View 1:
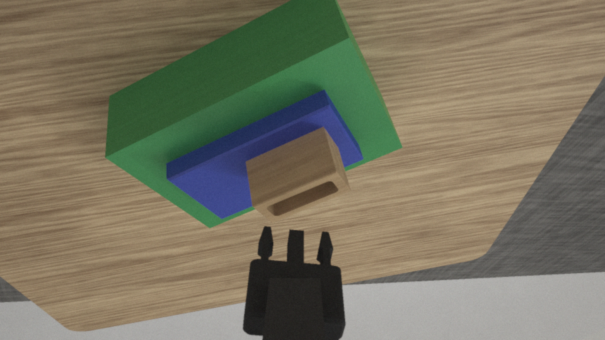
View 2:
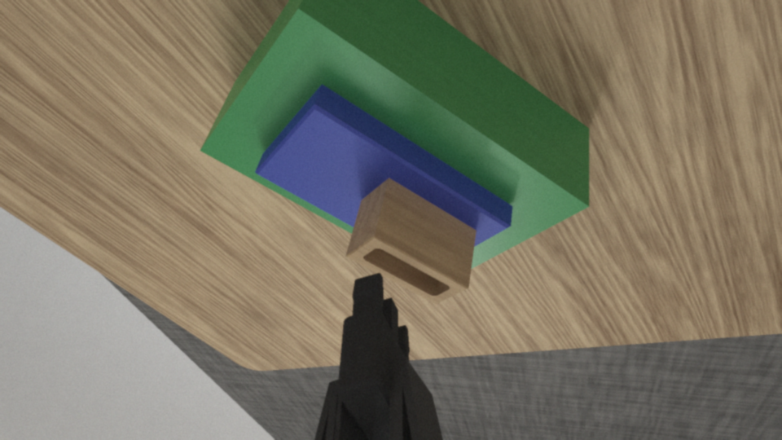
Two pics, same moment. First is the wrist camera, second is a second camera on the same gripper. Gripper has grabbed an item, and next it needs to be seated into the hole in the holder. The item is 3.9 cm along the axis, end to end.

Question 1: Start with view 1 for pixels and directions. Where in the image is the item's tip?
(295, 236)
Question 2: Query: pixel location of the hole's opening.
(302, 199)
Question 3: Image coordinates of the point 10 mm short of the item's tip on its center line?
(295, 256)
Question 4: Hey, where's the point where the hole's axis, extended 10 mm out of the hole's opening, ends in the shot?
(307, 222)
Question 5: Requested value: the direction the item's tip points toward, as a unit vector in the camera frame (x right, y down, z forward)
[0.00, -0.58, 0.81]
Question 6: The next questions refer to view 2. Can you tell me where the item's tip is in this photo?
(382, 305)
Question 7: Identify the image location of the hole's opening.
(407, 273)
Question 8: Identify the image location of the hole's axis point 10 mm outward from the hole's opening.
(401, 302)
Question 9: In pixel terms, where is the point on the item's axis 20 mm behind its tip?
(381, 360)
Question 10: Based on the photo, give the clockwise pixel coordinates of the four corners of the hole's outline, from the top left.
(360, 258), (377, 246), (452, 287), (434, 297)
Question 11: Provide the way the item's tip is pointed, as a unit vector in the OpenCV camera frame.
[0.00, -0.58, 0.81]
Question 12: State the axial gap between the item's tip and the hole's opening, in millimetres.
13.8
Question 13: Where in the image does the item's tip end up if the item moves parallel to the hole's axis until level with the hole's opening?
(391, 264)
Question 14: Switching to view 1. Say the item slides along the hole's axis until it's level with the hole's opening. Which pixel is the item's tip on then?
(289, 204)
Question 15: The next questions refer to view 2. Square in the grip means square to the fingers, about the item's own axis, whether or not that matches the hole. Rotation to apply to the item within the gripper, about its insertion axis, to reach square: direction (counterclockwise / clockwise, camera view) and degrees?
counterclockwise, 7°
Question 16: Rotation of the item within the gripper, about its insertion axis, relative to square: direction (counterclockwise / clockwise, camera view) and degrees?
clockwise, 7°
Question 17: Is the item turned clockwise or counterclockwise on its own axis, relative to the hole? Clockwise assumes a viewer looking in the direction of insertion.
Clockwise
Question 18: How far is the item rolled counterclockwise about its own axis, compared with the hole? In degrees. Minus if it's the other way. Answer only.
-34
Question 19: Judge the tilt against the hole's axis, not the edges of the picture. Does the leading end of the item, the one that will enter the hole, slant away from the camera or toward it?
away
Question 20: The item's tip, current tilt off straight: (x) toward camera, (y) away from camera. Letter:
y
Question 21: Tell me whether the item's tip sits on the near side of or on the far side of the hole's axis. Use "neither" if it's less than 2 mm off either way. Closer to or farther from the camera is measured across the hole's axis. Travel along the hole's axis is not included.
Near side
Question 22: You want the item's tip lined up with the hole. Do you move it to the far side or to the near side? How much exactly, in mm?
2.7 mm to the far side
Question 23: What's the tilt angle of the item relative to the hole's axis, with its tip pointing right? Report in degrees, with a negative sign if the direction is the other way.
-8
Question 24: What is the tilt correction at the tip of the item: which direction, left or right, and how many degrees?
Right, 8°
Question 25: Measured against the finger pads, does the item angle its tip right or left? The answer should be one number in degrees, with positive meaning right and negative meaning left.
0
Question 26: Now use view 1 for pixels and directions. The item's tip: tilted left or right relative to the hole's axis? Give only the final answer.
Right
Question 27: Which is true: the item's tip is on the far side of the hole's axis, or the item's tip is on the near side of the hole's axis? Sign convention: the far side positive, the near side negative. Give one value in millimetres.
1.9
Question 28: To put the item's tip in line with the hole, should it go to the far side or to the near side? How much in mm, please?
1.9 mm to the near side
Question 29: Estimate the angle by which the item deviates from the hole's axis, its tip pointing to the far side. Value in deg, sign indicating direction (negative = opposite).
19
